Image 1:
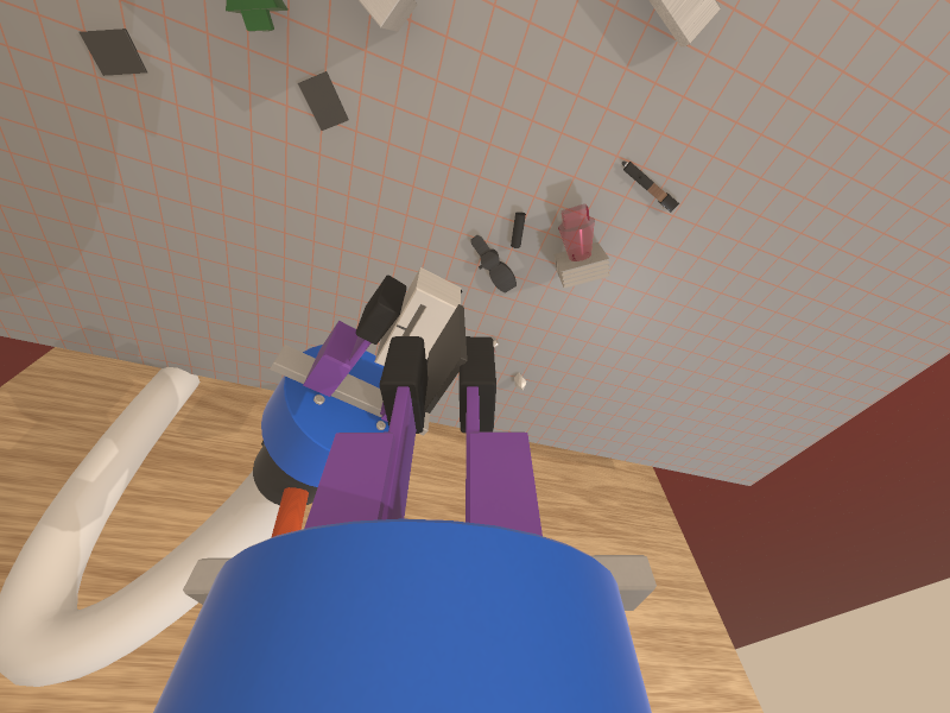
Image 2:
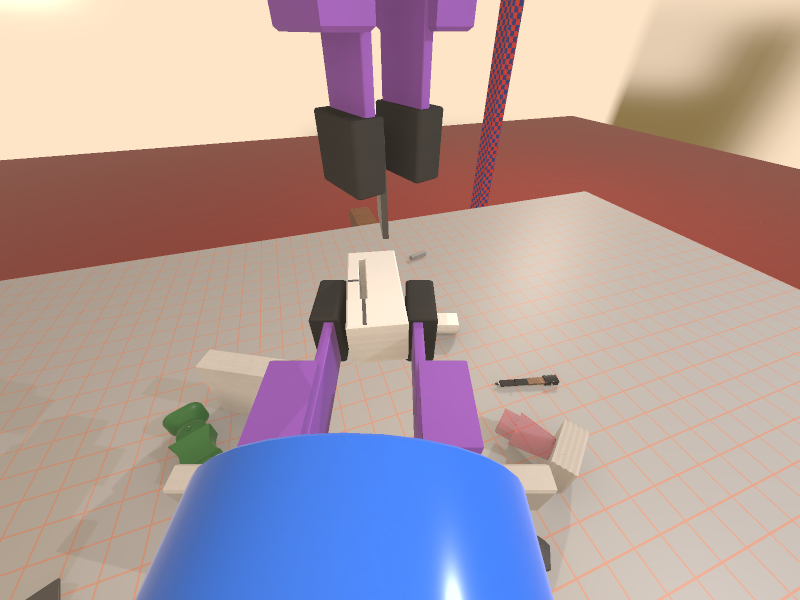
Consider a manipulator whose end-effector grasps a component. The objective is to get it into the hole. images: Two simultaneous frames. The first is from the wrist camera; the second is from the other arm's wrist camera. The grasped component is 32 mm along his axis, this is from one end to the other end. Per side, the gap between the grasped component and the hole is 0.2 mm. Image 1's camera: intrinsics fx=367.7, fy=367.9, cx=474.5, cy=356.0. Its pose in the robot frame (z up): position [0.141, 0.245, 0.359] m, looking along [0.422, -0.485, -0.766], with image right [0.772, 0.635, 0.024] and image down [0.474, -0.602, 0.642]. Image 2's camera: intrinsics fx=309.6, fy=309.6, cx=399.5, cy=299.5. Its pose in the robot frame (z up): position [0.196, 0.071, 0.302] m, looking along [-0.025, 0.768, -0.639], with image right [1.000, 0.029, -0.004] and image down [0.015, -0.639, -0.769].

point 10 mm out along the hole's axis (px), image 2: (359, 253)
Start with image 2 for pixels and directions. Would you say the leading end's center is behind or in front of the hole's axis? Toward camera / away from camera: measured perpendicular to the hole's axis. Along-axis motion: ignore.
behind
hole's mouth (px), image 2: (362, 277)
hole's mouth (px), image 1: (410, 327)
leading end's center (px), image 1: (445, 330)
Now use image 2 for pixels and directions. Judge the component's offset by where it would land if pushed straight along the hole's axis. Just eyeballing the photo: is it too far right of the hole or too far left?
It's too far right.
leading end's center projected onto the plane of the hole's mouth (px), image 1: (446, 311)
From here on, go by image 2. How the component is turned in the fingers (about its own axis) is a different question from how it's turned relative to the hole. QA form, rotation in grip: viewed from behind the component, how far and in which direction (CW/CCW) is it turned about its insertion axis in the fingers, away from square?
30° CW
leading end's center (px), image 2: (383, 225)
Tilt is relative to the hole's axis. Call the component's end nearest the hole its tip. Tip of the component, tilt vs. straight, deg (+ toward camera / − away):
4°
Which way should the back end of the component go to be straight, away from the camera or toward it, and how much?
Toward the camera, 4 degrees.
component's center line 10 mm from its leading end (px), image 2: (381, 199)
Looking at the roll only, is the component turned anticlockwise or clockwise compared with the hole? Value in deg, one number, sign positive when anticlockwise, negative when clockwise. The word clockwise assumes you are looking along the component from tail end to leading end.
1
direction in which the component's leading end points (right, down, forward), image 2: [0.02, 0.81, 0.59]
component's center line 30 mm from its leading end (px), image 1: (444, 383)
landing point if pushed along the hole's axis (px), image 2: (384, 254)
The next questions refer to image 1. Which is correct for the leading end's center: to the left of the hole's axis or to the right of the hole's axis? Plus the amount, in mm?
right, 13.6 mm
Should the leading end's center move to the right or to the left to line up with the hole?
left
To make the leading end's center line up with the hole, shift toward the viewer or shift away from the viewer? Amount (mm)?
away, 10.4 mm
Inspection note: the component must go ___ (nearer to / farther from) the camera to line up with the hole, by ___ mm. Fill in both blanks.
Farther from, 10.4 mm
